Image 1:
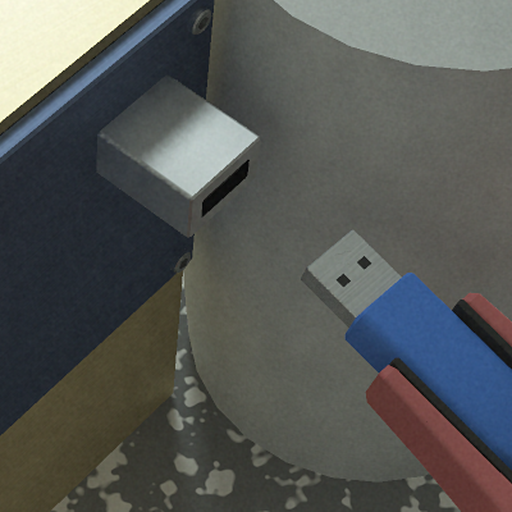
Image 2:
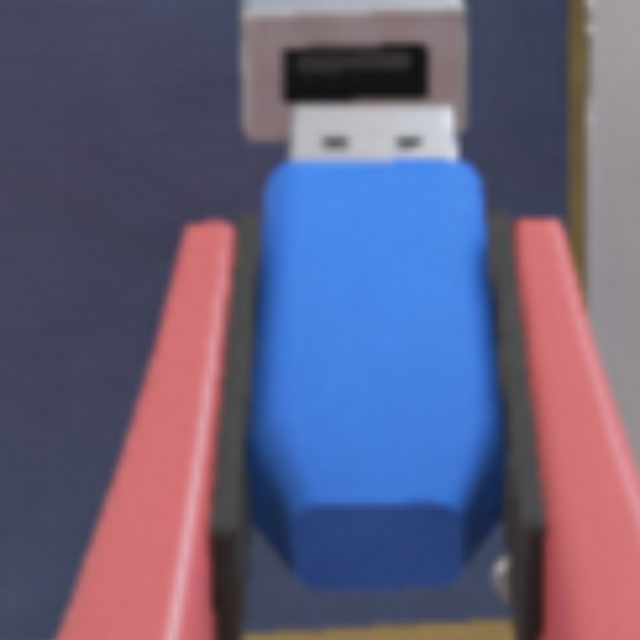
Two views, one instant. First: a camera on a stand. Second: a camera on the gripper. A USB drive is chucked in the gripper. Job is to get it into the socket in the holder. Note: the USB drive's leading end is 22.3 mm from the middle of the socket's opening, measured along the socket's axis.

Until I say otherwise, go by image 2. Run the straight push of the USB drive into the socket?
Not yet. Swing the USB drive's rear end 6° to the right and 12° toward the viewer, pivoting on its tip. Shift the USB drive 1 mm away from the viewer. Then push it straight in.
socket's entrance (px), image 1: (225, 188)
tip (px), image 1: (326, 253)
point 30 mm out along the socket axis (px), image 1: (361, 283)
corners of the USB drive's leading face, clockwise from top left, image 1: (306, 267), (353, 228), (346, 240), (299, 279)
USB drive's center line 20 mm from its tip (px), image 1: (410, 337)
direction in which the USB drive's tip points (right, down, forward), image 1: [-0.68, -0.69, 0.27]
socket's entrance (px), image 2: (355, 73)
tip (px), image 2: (372, 131)
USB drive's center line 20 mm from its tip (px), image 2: (374, 274)
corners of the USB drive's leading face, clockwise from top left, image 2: (293, 106), (451, 104), (451, 156), (294, 158)
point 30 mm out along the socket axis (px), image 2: (380, 179)
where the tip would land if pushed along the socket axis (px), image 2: (354, 58)
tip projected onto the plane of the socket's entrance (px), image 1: (225, 183)
